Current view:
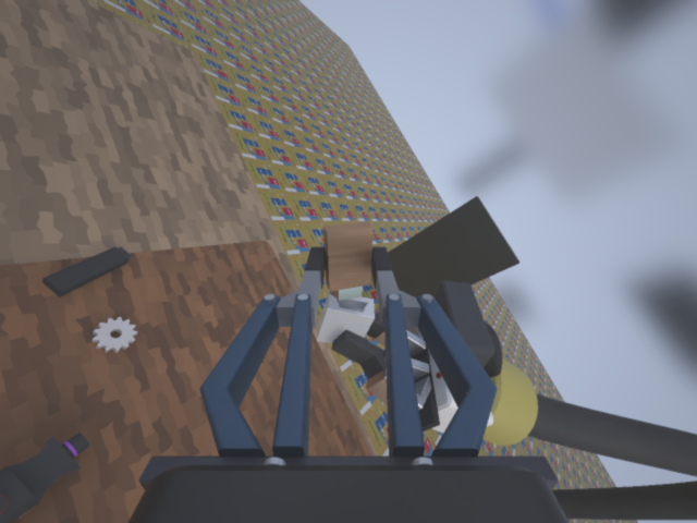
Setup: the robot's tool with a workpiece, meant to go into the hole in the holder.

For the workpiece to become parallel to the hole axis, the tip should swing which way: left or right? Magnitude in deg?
left, 18°

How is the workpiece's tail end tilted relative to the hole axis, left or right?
left

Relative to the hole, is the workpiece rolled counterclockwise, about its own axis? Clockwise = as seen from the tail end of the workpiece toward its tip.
yes

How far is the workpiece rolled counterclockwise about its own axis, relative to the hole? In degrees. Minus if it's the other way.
16

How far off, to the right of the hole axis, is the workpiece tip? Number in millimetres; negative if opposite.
-4

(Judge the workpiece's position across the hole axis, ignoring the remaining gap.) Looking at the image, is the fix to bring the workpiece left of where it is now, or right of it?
The fix is to bring it right.

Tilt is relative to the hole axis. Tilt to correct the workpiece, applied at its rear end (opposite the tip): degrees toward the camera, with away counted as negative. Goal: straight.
8°

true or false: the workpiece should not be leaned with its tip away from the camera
false

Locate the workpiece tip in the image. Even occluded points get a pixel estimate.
[348, 295]

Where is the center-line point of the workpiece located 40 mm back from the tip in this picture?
[348, 241]

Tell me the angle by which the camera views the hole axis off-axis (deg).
43°

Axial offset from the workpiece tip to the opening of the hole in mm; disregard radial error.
10 mm

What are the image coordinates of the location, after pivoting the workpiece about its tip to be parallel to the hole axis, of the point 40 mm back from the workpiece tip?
[365, 250]

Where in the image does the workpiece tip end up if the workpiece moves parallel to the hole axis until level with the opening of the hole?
[344, 303]
